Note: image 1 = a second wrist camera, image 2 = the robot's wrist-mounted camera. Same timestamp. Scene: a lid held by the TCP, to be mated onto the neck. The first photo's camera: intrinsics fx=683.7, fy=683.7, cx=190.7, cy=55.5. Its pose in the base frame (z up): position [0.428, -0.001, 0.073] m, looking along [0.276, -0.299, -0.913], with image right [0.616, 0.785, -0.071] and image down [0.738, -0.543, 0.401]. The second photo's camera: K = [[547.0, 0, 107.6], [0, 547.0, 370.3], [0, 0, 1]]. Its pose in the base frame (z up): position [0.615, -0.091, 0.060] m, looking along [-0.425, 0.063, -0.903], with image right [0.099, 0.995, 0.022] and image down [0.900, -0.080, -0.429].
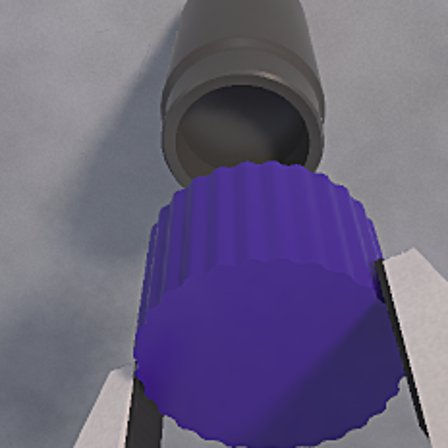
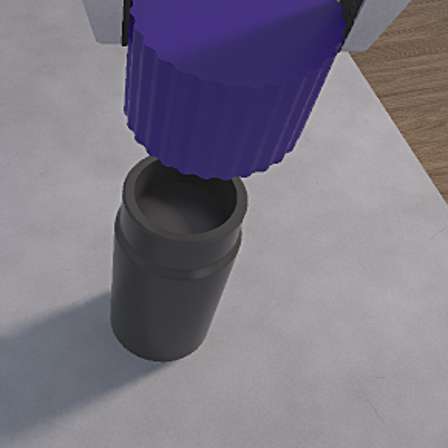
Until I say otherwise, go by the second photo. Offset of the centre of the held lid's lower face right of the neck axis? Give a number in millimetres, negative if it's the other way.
3

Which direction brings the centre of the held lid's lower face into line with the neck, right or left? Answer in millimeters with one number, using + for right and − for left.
-3

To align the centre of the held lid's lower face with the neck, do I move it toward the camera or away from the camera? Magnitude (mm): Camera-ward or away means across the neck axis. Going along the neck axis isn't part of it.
Away, 5 mm

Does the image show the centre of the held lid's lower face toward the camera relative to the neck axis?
Yes

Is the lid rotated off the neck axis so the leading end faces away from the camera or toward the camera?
Away
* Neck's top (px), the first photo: [241, 144]
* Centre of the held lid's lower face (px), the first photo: [261, 255]
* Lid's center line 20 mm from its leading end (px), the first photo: [267, 339]
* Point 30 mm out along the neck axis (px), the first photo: [241, 223]
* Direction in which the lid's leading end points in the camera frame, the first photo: [0.04, -0.44, 0.90]
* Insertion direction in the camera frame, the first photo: [0.07, -0.40, 0.91]
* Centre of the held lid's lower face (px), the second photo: [213, 109]
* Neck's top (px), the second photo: [185, 192]
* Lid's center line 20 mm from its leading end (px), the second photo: [232, 31]
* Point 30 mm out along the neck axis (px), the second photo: [203, 108]
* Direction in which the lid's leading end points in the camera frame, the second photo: [-0.02, 0.38, 0.92]
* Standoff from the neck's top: 34 mm
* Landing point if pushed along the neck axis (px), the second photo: [191, 206]
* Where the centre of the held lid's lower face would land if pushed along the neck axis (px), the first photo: [258, 159]

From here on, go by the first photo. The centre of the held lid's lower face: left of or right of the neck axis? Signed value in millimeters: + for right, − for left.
4

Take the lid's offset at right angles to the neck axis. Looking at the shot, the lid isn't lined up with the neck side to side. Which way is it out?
Right

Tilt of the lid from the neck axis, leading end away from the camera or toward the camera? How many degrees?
Toward, 2.6°

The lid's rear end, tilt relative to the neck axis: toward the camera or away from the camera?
Away
